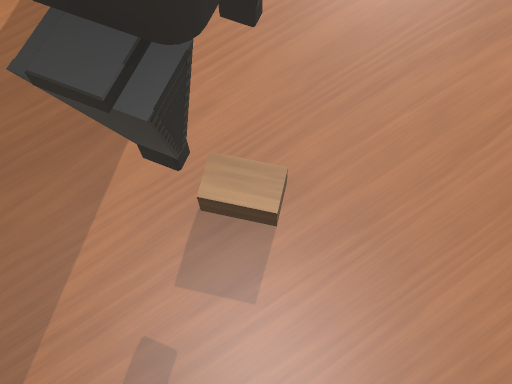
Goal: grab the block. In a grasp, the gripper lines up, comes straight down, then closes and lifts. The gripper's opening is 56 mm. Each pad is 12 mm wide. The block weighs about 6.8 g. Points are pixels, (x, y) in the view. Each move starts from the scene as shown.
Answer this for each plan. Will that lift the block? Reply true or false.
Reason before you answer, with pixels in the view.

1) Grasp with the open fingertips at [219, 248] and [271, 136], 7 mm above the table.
Way in: clear.
The fingers overlap it by 8 mm from their tips.
Width at the pads: 23 mm
Once gripped, the pads press on it head-on.
Weight: about 6.8 g
Center of mass: [243, 189], 1 mm horizontally from the middle of where it's gripped
The pads can hold that.
Answer: true

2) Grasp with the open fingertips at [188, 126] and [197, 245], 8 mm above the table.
Way in: clear.
The fingers overlap it by 8 mm from their tips.
They only catch its edge, so the first finger pushes it aside.
Answer: false

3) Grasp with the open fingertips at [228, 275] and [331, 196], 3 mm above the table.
Way in: clear.
The fingers overlap it by 13 mm from their tips.
They meet a corner or a slope.
That's too steep for friction to hold.
Answer: false
